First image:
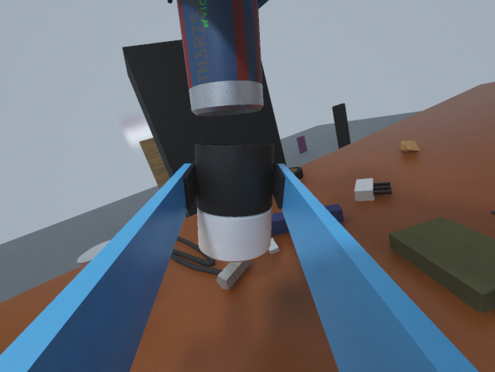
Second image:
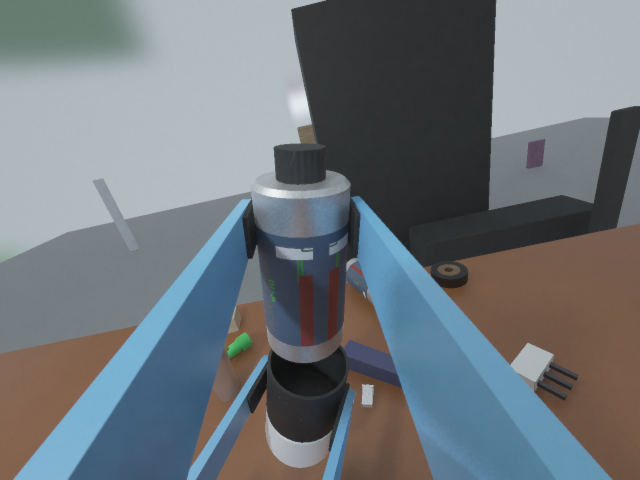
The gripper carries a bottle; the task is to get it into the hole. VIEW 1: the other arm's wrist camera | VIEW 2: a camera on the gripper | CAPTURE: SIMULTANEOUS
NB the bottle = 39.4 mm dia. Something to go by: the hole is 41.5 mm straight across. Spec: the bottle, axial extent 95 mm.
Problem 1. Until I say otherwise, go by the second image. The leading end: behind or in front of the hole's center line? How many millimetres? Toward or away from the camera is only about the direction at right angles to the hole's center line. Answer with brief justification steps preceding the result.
The second image: leading end at (305, 333), hole at (308, 360)
The first image: leading end at (228, 113), hole at (234, 144)
Let g be the gap along the axis, d the offset away from the second image's camera, and s the offset to the right in the second image
s ≈ -3.1 mm
In the second image it looks 12.5 mm out along the axis: 0.65 g + 0.76 d + 0.01 s = 12.5
In the first image it looks 17.2 mm out along the axis: 1.0 g + 0.02 d + 0.01 s = 17.2
Solving: g = 17.2 mm, d = 1.8 mm
Answer: behind, 1.8 mm
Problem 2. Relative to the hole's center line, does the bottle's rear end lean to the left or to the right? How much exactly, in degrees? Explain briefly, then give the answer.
Leading end at (305, 333)
50 mm back along its center line: (303, 250)
If it were straight, that would be at (314, 250)
The difference has a component of 11.0 px to the left
At about 2.22 px/mm, that's 11.0 / 2.22 = 5.0 mm
Its rear end leans asin(5.0 / 50) = 6° that way, so its leading end points to the right
Answer: left, 6°
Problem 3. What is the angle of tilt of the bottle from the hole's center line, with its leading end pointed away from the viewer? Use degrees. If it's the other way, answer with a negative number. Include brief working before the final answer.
If it were straight, the bottle would be seen about 45° from end-on
It's seen about 44° from end-on
Its rear end leans 45 - 44 = 1° toward the viewer, so its leading end points away from the viewer
Answer: 1
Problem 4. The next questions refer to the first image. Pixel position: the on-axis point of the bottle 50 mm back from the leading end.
(218, 8)
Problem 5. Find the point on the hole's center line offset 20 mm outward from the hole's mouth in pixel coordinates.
(234, 107)
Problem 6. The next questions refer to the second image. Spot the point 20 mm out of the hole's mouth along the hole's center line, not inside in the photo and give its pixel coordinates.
(311, 332)
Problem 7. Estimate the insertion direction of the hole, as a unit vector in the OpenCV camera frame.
[-0.10, 0.90, 0.42]
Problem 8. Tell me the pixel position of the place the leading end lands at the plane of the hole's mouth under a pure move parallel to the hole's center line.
(303, 356)
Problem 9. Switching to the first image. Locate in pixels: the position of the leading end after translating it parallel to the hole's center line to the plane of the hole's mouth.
(228, 144)
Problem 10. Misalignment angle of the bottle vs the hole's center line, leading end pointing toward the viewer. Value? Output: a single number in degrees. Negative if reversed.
-3
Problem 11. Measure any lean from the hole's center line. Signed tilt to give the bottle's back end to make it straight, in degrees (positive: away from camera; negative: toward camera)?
+3°
